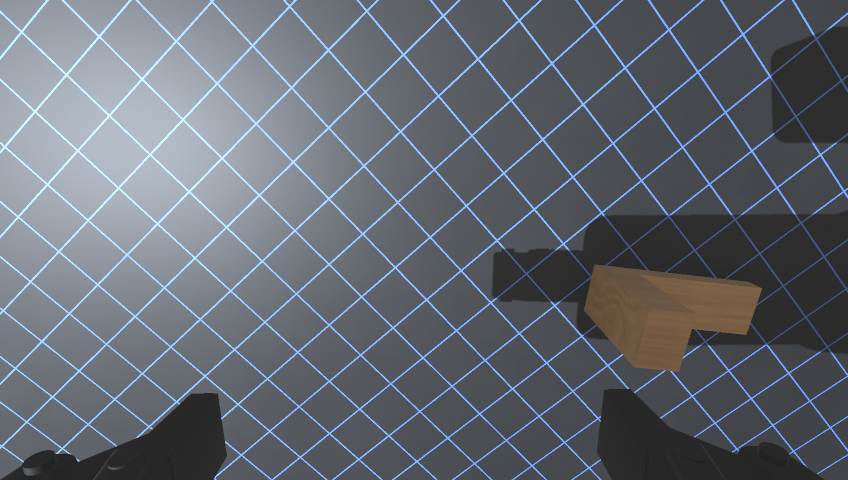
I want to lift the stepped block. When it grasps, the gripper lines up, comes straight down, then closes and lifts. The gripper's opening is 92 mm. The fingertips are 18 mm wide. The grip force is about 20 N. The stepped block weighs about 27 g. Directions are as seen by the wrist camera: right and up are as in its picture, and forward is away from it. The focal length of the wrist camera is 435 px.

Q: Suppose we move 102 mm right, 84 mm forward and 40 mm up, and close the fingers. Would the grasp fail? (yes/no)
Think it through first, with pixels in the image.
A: Open fingertips: (546, 252) and (755, 251)
Their height above the table: 34 mm
Way in: clear.
Between the pads: nothing. They close 8 mm to the side of it.
Answer: yes

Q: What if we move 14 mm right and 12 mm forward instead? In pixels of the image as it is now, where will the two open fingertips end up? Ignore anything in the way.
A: (293, 406) and (632, 402)

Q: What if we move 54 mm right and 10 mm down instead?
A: (443, 466) and (818, 461)

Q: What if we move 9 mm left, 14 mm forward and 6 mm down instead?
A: (212, 427) and (546, 423)

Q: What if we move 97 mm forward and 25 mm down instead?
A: (318, 390) and (516, 388)

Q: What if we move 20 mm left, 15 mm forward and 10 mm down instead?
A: (176, 438) and (508, 435)

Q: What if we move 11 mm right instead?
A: (268, 425) and (645, 421)
